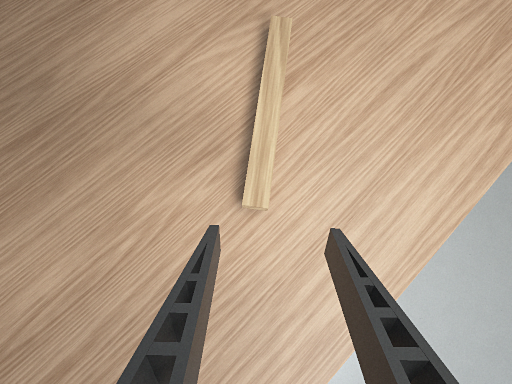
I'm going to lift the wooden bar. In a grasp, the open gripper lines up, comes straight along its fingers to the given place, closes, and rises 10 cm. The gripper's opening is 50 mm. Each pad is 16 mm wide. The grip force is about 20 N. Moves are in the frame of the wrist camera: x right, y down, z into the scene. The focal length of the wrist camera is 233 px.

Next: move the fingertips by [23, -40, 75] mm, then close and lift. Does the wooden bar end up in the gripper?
No.

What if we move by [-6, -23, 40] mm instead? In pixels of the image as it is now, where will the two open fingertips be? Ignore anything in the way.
[219, 190] and [297, 192]

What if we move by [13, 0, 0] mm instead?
[247, 238] and [353, 241]

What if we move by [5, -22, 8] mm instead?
[232, 191] and [331, 194]

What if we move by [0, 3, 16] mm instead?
[223, 237] and [316, 239]

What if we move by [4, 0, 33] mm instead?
[235, 227] and [316, 229]

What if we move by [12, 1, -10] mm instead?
[244, 246] and [361, 249]

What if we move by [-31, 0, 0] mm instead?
[153, 238] and [260, 241]

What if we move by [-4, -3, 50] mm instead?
[226, 220] and [299, 222]
